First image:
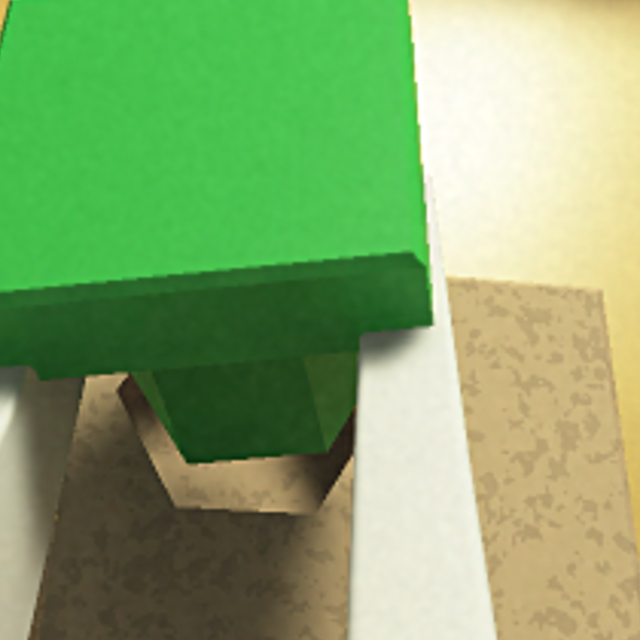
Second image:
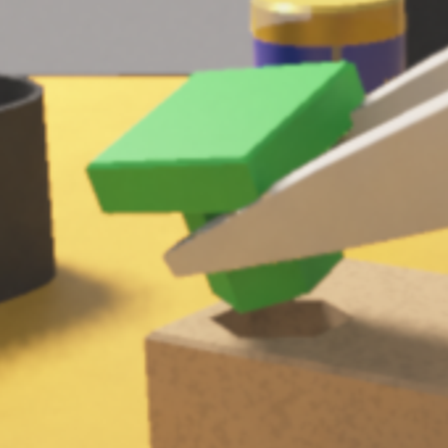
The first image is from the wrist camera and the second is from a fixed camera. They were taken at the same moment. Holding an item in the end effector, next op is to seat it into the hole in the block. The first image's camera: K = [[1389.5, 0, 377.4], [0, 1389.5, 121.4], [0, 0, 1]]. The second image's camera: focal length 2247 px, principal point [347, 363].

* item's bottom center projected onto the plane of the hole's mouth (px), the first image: [251, 395]
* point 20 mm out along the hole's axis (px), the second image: [278, 225]
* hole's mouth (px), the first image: [250, 399]
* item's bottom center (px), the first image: [260, 358]
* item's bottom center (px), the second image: [278, 275]
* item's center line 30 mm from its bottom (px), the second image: [231, 148]
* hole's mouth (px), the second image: [281, 317]
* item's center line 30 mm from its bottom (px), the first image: [206, 171]
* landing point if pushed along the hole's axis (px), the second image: [279, 317]
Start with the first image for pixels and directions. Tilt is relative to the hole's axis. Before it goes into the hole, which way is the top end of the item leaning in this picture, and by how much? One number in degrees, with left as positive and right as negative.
17.8°
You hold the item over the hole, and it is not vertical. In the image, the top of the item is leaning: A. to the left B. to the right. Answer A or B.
A
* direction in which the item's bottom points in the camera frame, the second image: [0.30, 0.84, 0.45]
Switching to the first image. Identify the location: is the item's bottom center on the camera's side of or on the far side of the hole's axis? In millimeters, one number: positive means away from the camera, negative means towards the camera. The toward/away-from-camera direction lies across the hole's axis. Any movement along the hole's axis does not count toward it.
0.4
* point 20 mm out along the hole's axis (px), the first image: [271, 312]
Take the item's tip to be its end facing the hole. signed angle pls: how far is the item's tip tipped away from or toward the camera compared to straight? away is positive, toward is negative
-5.6°
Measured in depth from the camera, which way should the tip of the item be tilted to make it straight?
Away from the camera
